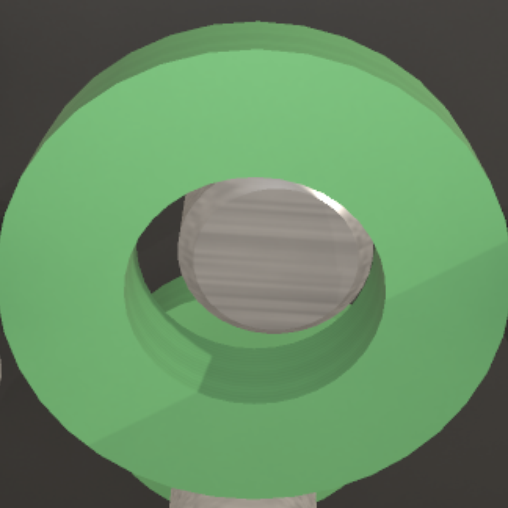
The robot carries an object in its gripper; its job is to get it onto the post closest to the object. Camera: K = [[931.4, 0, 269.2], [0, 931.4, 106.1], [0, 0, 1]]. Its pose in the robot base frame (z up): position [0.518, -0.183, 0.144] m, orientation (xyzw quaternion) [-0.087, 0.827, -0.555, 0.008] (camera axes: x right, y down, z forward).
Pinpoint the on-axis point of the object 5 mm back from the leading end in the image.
[255, 271]

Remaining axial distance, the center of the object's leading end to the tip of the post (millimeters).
6.1 mm

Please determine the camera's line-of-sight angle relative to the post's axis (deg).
32°

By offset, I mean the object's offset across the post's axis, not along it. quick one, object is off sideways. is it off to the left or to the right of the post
to the left

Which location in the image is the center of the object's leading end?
[255, 247]

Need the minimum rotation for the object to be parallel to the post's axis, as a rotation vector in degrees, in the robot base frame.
[-2, 0, 0]

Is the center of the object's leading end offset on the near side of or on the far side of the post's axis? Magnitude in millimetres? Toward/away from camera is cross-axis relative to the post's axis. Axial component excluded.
near side, 5.6 mm

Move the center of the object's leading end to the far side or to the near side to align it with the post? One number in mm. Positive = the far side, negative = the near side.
5.6

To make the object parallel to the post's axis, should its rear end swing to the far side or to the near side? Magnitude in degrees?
far side, 2°

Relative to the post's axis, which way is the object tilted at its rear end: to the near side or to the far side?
near side

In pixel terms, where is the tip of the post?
[275, 261]

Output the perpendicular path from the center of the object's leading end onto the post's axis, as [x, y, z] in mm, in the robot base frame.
[-2.8, -0.5, -5.4]

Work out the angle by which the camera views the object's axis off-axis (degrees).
29°

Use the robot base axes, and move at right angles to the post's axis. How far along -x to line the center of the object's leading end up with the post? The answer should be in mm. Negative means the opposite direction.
2.8

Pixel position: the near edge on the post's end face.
[275, 188]

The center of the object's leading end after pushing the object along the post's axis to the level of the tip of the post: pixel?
[255, 220]

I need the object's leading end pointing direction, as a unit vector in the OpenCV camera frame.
[-0.01, -0.35, 0.94]
